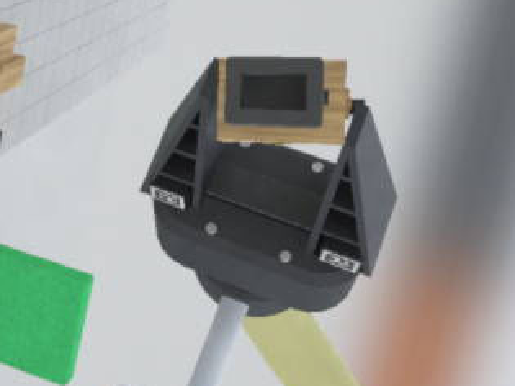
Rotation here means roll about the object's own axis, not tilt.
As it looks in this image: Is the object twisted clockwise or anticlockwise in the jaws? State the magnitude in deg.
17 deg anticlockwise

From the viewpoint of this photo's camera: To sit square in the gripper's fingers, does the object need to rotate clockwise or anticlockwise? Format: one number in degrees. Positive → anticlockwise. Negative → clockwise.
-17

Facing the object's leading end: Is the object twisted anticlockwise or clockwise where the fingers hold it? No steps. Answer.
Anticlockwise
